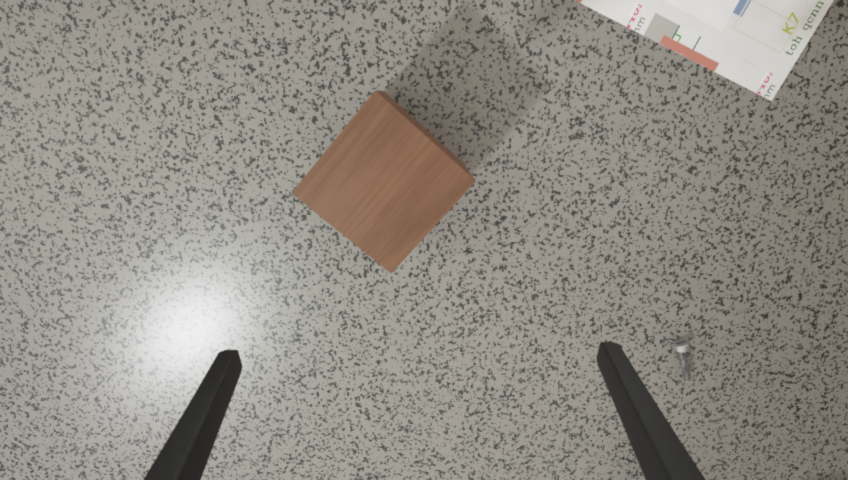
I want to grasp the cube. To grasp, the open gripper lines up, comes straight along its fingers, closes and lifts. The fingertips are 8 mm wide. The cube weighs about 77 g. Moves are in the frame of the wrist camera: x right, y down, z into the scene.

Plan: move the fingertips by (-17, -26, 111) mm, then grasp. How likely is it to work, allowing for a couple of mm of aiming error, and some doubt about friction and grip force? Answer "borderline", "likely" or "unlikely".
unlikely

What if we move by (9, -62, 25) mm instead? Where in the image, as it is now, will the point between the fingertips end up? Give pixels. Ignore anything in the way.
(450, 133)
